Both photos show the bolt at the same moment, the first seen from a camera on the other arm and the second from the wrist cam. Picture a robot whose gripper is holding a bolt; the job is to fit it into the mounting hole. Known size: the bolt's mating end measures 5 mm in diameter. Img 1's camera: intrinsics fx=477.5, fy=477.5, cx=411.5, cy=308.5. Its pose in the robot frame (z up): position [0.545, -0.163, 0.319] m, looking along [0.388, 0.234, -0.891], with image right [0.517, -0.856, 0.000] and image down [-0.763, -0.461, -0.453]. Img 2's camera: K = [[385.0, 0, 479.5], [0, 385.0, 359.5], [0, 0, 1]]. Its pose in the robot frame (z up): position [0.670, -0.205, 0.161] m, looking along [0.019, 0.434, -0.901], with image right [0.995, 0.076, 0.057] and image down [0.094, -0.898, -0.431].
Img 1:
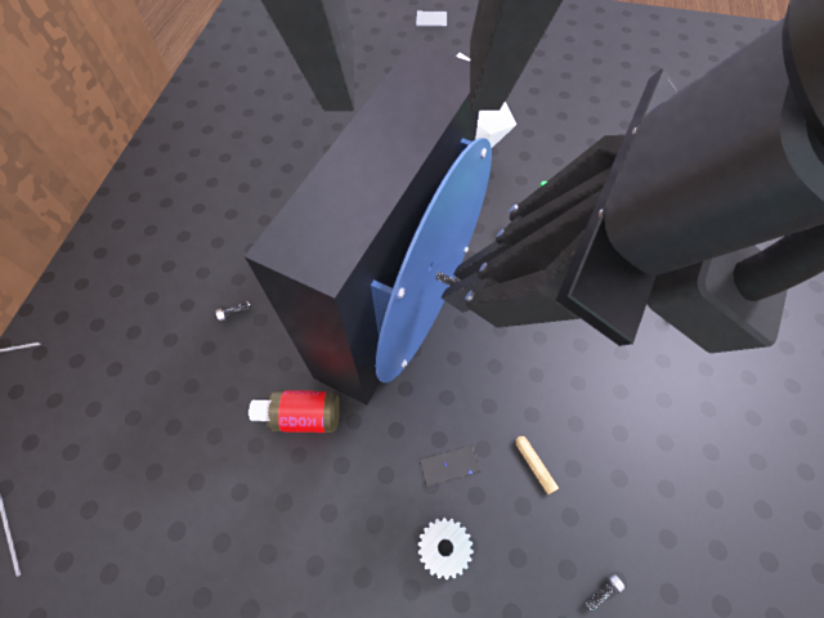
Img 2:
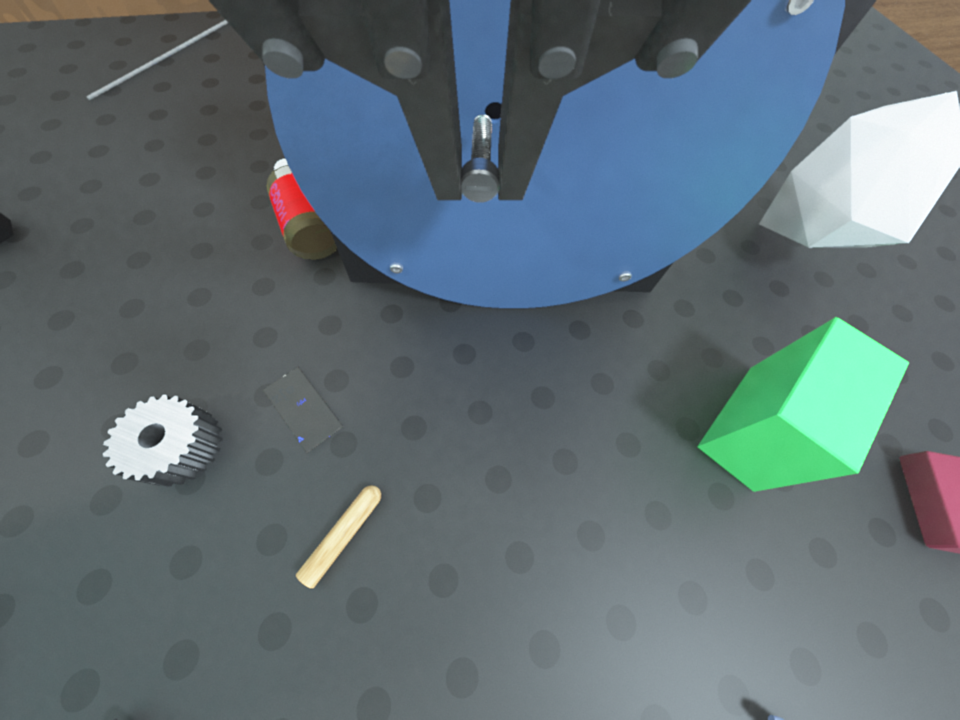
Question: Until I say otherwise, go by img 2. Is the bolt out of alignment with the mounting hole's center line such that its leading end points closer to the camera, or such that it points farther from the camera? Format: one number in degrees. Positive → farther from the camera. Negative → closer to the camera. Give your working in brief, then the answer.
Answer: If it were straight, the bolt would be seen about 33° from end-on
It's seen about 34° from end-on
Its tail end leans 34 - 33 = 1° farther from the camera, so its leading end points closer to the camera
So: -1

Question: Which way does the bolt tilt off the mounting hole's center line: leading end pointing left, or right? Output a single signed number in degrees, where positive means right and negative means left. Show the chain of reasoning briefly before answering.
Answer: Leading end at (482, 123)
20 mm back along its center line: (479, 177)
If it were straight, that would be at (482, 176)
The difference has a component of 3.1 px left
At about 4.16 px/mm, that's 3.1 / 4.16 = 0.7 mm
Its tail end leans asin(0.7 / 20) = 2° that way, so its leading end points right
So: 2

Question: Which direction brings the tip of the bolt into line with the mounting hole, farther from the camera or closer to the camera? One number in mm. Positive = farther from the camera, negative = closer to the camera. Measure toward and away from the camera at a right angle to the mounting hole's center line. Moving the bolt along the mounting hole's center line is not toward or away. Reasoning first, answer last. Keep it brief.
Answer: Img 2: leading end at (482, 123), mounting hole at (494, 112)
Img 1: leading end at (437, 275), mounting hole at (430, 266)
Let g be the gap along the axis, d the offset away from img 2's camera, and s the offset to the right in img 2
s ≈ -3.3 mm
In img 2 it looks 2.2 mm out along the axis: 0.53 g + 0.85 d + 0.02 s = 2.2
In img 1 it looks 4.8 mm out along the axis: 0.98 g + 0.18 d + 0.08 s = 4.8
Solving: g = 5.3 mm, d = -0.6 mm
So: 0.6

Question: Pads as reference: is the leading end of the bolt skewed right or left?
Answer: right
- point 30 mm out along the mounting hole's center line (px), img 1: (481, 288)
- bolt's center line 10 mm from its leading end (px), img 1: (453, 282)
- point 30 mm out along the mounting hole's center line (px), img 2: (497, 192)
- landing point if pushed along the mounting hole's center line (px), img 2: (482, 110)
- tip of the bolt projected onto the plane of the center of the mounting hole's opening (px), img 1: (428, 271)

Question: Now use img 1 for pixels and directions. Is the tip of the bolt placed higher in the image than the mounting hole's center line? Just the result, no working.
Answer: no
